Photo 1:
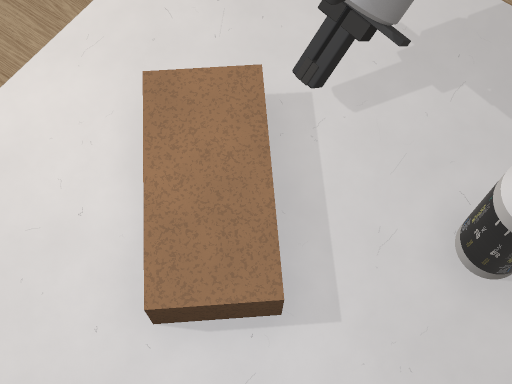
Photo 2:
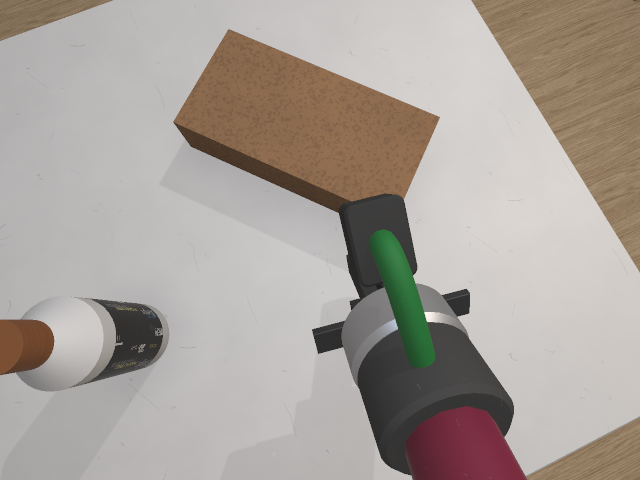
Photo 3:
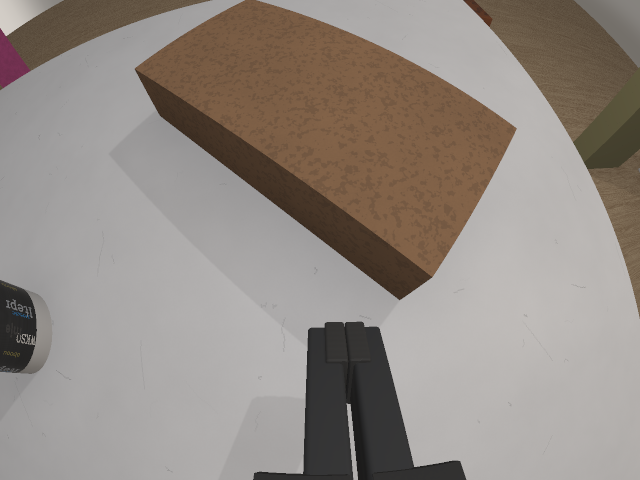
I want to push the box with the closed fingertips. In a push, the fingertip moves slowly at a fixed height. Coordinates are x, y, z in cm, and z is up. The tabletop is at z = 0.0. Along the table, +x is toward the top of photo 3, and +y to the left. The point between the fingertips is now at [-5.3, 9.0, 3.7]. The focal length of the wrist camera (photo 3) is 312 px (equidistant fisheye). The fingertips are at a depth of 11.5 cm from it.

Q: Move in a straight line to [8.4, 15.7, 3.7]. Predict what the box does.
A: It slides, and turns clockwise by about 10° (seen from above).
